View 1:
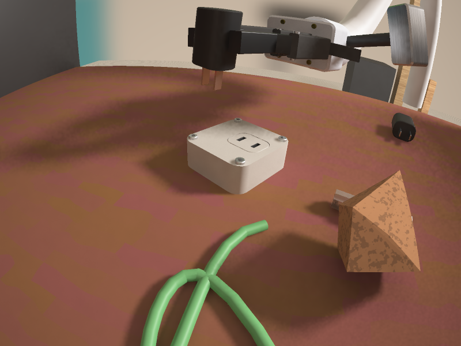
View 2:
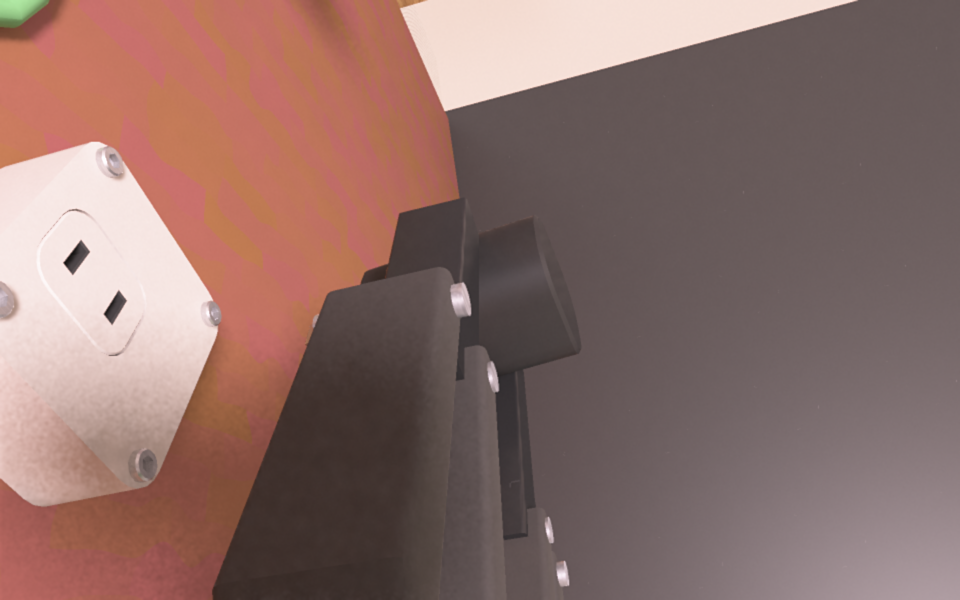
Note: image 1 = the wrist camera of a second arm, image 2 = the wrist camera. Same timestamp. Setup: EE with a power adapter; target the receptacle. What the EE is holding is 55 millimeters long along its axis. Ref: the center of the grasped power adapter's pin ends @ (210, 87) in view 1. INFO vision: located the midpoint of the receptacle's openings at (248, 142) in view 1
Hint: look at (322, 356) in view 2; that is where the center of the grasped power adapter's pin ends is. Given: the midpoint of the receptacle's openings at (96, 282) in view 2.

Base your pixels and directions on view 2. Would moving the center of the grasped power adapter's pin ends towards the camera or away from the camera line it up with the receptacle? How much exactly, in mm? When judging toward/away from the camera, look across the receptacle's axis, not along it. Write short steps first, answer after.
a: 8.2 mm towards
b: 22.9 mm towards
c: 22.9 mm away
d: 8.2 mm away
View 2: leading end at (322, 356), receptacle at (96, 282)
View 1: leading end at (210, 87), receptacle at (248, 142)
Let g be the gap along the axis, d the offset away from view 2's camera, and s the offset downward in view 2
s ≈ 25.5 mm
In view 2 it looks 37.8 mm out along the axis: 0.81 g + 0.59 d - 0.06 s = 37.8
In view 1 it looks -29.9 mm across the axis (right is positive): -0.95 d - 0.32 s = -29.9
Solving: g = 31.9 mm, d = 22.9 mm
Answer: b

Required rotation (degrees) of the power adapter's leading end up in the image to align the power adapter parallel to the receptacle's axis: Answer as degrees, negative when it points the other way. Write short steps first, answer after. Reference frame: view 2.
Leading end at (322, 356)
50 mm back along its center line: (536, 291)
If it were straight, that would be at (542, 309)
The difference has a component of 19.6 px up in the image
At about 4.78 px/mm, that's 19.6 / 4.78 = 4.1 mm
Its tail end leans asin(4.1 / 50) = 5° that way, so its leading end points down in the image
Answer: 5

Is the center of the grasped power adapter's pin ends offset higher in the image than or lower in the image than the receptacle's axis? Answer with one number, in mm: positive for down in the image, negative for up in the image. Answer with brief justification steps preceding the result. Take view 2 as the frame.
Leading end at (322, 356), receptacle at (96, 282)
Gap along the axis ≈ 31.9 mm
Pushed straight in, it lands at (192, 385)
Its miss has a component of 120.4 px down in the image
Scale that way ≈ 4.72 px/mm
Offset = 120.4 / 4.72 = 25.5 mm
Answer: 25.5

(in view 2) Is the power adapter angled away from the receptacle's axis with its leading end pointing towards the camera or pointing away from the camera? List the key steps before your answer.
Leading end at (322, 356)
50 mm back along its center line: (536, 291)
If it were straight, that would be at (542, 309)
The difference has a component of 1.4 px towards the camera
At about 0.49 px/mm, that's 1.4 / 0.49 = 2.9 mm
Its tail end leans asin(2.9 / 50) = 3° that way, so its leading end points away from the camera
Answer: Away
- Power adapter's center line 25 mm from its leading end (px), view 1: (214, 52)
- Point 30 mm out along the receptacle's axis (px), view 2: (236, 248)
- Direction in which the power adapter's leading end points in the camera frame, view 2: [-0.93, 0.29, 0.22]
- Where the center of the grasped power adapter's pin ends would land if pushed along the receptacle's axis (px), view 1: (209, 128)

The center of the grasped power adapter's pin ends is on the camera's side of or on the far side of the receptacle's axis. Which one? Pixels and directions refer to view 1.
Far side
